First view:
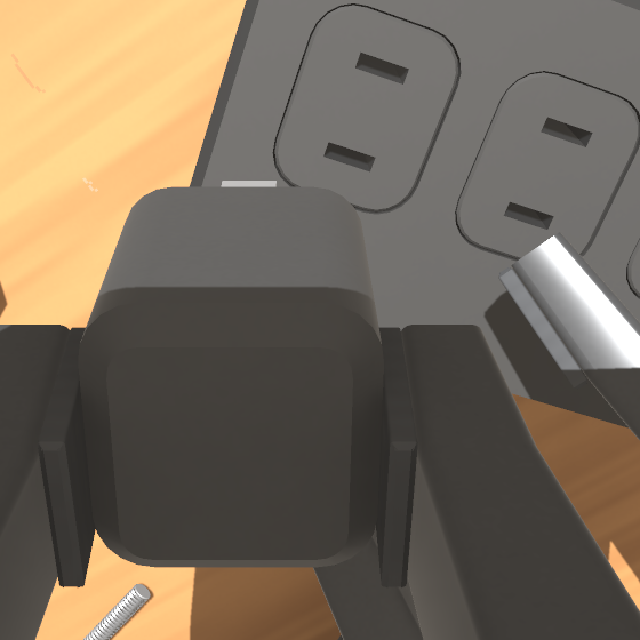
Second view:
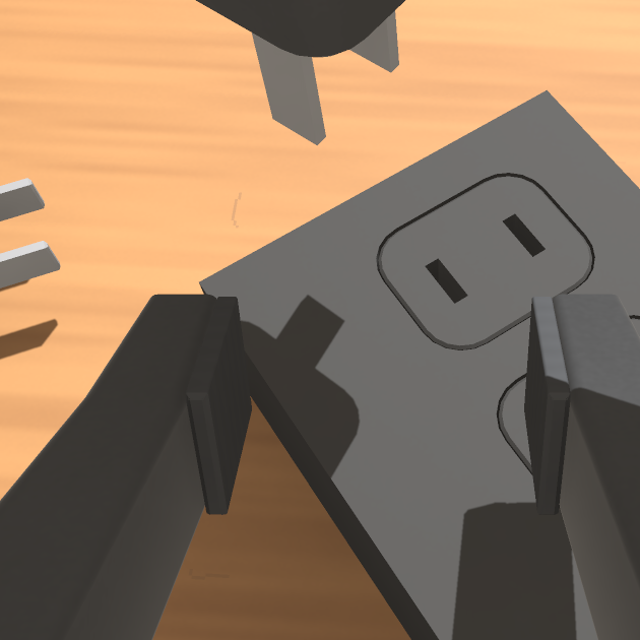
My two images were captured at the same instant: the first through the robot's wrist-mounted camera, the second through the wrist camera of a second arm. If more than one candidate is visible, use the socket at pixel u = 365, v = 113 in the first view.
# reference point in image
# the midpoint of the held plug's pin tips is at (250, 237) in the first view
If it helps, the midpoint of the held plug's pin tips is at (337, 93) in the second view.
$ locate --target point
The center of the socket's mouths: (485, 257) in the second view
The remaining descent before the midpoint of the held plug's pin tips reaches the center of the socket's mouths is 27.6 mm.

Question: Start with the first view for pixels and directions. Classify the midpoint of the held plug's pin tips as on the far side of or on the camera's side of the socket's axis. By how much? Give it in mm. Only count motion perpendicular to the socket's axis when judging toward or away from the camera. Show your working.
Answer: The first view: tip at (250, 237), socket at (365, 113)
The second view: tip at (337, 93), socket at (485, 257)
Let g be the gap along the axis, d the offset away from the first view's camera, and s the offset to the right in the first view
s ≈ -17.1 mm
In the first view it looks 8.5 mm out along the axis: 0.26 g + 0.95 d + 0.19 s = 8.5
In the second view it looks 16.7 mm out along the axis: 0.54 g - 0.78 d - 0.32 s = 16.7
Solving: g = 27.7 mm, d = 4.8 mm
Final answer: 4.8 mm to the far side
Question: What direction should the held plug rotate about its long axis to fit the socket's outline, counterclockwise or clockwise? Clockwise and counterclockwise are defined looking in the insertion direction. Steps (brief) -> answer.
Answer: Across its tip, its midline runs from (223, 237) to (276, 237)
Matched to the socket, that would run from (225, 229) to (275, 245)
So it's rolled about 19° counterclockwise
Final answer: clockwise
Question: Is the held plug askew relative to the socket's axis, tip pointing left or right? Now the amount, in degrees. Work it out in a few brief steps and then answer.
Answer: Tip at (250, 237)
50 mm back along its center line: (233, 442)
If it were straight, that would be at (253, 448)
The difference has a component of 18.4 px left
At about 12.09 px/mm, that's 18.4 / 12.09 = 1.5 mm
Its back end leans asin(1.5 / 50) = 2° that way, so its tip points right
Final answer: 2° right
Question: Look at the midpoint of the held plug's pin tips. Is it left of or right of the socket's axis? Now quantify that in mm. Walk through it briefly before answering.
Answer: Tip at (250, 237), socket at (365, 113)
Gap along the axis ≈ 27.6 mm
Pushed straight in, it lands at (249, 169)
Its miss has a component of 124.0 px left
Scale that way ≈ 7.24 px/mm
Offset = 124.0 / 7.24 = 17.1 mm
Final answer: 17.1 mm left
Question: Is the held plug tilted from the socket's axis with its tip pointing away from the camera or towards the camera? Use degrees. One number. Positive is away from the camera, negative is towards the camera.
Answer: +1
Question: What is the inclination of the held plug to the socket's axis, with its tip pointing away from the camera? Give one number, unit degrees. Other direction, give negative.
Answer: +1
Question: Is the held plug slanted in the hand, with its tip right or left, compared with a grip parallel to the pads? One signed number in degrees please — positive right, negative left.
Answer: 0
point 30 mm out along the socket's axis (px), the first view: (389, 180)
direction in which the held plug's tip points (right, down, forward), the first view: [0.00, -0.49, 0.87]
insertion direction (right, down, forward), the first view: [-0.03, -0.50, 0.87]
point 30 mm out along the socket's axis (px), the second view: (497, 104)
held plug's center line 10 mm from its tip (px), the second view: (326, 22)
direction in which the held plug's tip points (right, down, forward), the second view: [0.03, 0.45, 0.89]
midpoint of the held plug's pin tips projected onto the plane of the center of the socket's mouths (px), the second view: (356, 235)
